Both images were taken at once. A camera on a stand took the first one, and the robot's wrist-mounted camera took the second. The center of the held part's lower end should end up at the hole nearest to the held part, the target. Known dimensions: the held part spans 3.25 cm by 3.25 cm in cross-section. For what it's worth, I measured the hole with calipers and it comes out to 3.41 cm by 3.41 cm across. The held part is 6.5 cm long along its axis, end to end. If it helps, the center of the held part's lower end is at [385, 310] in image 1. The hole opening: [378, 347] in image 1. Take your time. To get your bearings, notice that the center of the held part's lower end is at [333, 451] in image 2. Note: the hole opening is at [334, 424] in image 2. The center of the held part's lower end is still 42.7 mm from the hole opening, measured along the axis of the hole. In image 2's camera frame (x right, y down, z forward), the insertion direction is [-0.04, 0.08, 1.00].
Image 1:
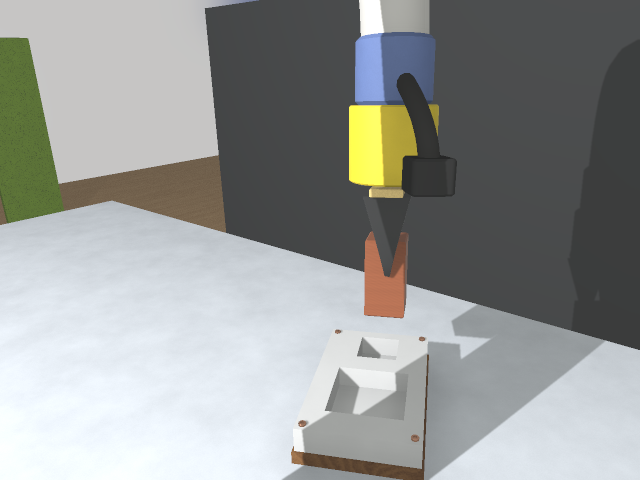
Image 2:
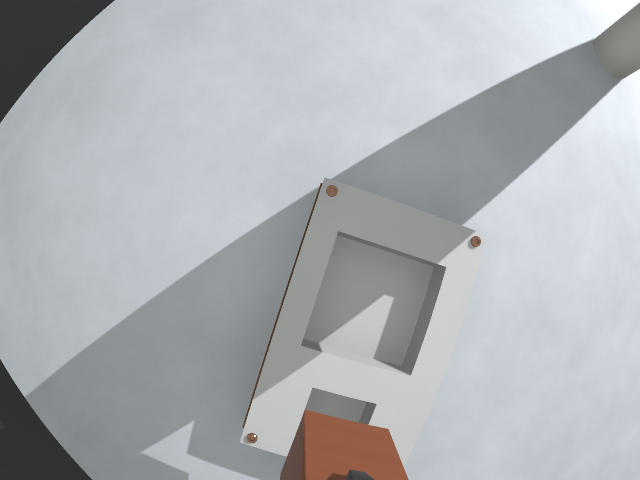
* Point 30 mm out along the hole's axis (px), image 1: [378, 318]
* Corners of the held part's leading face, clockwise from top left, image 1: [370, 302], [404, 304], [402, 318], [365, 315]
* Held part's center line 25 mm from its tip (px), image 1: [386, 282]
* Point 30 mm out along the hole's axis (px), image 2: [339, 454]
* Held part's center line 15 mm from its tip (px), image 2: [335, 475]
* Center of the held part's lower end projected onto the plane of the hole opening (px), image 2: [327, 408]
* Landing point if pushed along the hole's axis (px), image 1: [384, 353]

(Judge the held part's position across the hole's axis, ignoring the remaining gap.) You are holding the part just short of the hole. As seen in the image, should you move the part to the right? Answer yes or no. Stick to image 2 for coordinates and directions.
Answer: Yes

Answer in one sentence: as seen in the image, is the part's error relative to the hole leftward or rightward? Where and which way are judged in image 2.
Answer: Its error is leftward.

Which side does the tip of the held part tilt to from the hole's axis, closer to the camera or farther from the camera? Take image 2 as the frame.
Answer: Closer

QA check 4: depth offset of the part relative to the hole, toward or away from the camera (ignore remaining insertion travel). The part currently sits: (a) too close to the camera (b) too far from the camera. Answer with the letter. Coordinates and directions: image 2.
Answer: a

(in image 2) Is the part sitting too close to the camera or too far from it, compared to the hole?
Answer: Too close
